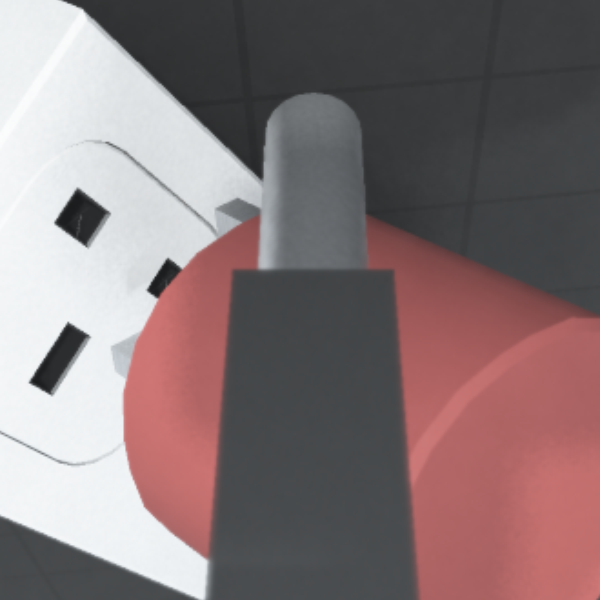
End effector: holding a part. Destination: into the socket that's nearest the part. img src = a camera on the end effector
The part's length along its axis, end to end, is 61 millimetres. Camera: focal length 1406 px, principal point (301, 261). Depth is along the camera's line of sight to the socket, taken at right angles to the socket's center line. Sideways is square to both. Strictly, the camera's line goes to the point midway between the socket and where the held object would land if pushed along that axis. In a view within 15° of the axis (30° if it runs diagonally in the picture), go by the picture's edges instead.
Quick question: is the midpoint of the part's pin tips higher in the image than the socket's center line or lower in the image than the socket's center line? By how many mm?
Higher, 5.1 mm
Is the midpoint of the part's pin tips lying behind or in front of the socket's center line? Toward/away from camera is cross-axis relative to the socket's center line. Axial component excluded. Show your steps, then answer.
Tip at (181, 321), socket at (90, 312)
Gap along the axis ≈ 10.0 mm
Pushed straight in, it lands at (132, 293)
Its miss has a component of 25.9 px away from the viewer
Scale that way ≈ 4.92 px/mm
Offset = 25.9 / 4.92 = 5.3 mm
Answer: Behind
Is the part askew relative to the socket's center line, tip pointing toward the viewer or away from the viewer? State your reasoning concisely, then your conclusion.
If it were straight, the part would be seen about 51° from end-on
It's seen about 44° from end-on
Its tail end leans 51 - 44 = 7° toward the viewer, so its tip points away from the viewer
Answer: Away
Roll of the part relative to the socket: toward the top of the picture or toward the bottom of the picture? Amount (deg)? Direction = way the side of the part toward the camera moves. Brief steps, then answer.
Across its tip, its midline runs from (110, 358) to (247, 287)
Matched to the socket, that would run from (134, 394) to (227, 249)
So it's rolled about 38° toward the top of the picture
Answer: Up, 38°
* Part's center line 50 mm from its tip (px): (453, 480)
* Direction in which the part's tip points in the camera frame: [-0.65, -0.32, 0.68]
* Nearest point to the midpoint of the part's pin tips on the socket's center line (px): (139, 341)
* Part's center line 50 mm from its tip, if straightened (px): (478, 493)
